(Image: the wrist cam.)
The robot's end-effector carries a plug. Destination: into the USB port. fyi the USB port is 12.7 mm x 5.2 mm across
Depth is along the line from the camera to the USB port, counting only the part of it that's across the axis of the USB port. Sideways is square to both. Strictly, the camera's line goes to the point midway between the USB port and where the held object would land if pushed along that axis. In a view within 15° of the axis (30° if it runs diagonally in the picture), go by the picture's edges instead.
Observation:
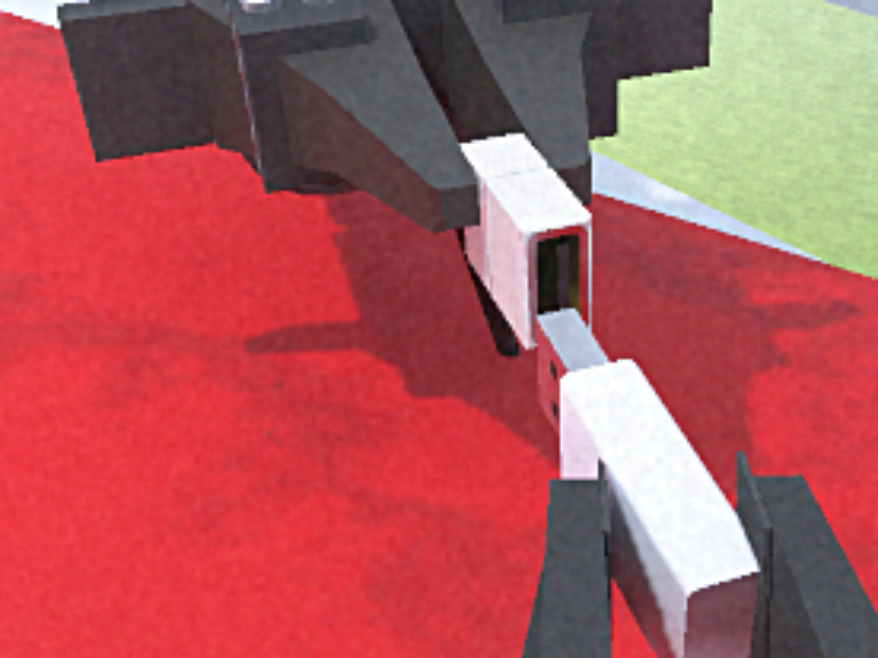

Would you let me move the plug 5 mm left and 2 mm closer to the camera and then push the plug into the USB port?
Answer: Not yet. That move goes the wrong way. Tilt the plug's rear end 2.0 degrees right and 2.0 degrees closer to the camera, pivoting on its tip. Shift the plug 5 mm right and 2 mm closer to the camera. Then push it straight in.

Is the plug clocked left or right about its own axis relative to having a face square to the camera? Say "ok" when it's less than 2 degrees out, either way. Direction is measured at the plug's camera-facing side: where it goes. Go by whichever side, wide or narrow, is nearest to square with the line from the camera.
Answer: right

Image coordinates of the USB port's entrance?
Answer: (559, 286)

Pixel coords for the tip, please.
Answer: (556, 355)

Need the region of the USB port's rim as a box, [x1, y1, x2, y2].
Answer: [535, 231, 581, 338]

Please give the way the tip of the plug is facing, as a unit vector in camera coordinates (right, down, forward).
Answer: [-0.35, -0.60, 0.72]

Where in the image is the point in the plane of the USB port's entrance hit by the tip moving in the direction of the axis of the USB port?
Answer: (535, 323)

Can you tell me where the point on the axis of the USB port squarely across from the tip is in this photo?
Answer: (581, 316)

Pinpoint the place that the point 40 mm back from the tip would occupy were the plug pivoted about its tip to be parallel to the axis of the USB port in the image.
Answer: (719, 599)
